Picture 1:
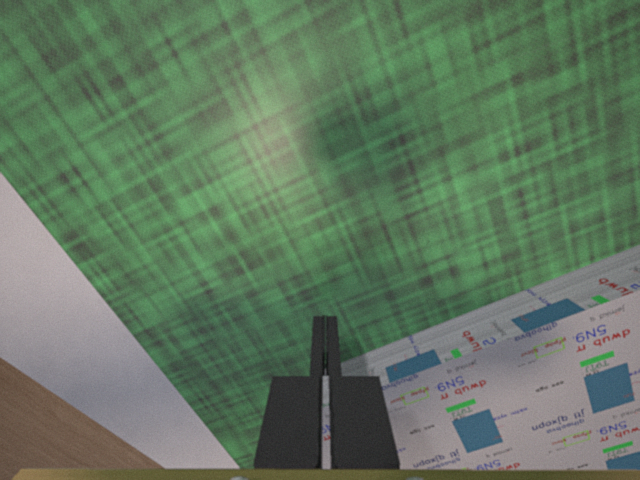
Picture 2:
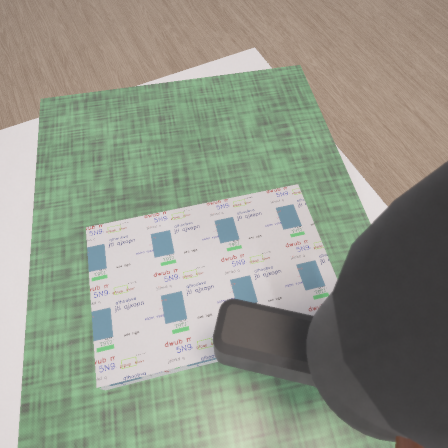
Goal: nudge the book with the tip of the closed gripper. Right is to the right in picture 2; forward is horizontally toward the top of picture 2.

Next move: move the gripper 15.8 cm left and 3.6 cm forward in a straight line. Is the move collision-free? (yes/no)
no
